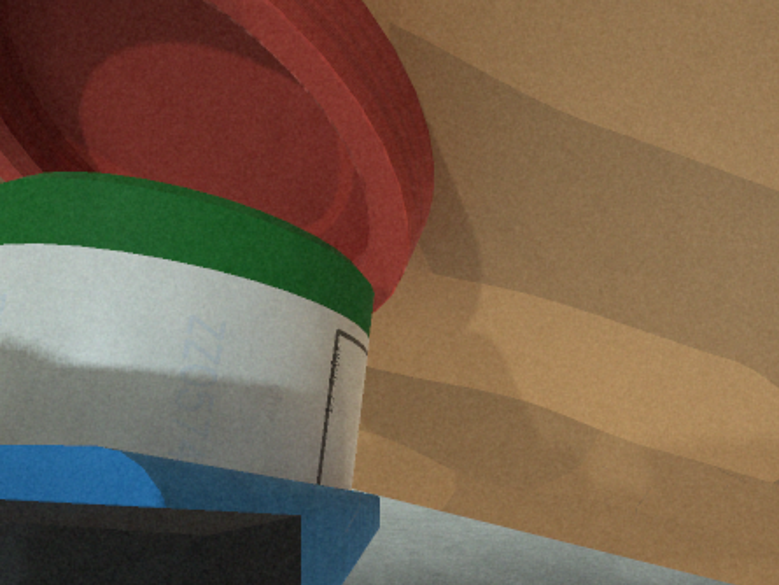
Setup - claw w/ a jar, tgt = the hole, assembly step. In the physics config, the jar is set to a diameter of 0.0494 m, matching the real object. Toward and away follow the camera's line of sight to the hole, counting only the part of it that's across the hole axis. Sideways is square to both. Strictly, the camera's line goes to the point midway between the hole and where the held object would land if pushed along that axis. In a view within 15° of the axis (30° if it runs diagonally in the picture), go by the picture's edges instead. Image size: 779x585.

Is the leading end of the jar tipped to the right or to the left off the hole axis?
Left

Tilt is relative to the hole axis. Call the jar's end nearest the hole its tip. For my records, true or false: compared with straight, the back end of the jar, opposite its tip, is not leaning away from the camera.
False

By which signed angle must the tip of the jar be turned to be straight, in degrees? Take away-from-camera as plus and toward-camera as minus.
+14°
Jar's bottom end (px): x=207, y=255
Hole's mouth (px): x=183, y=176
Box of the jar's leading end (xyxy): [7, 172, 362, 306]
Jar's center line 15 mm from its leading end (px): x=192, y=350
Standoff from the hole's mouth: 11.7 mm
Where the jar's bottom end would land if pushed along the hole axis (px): x=242, y=208
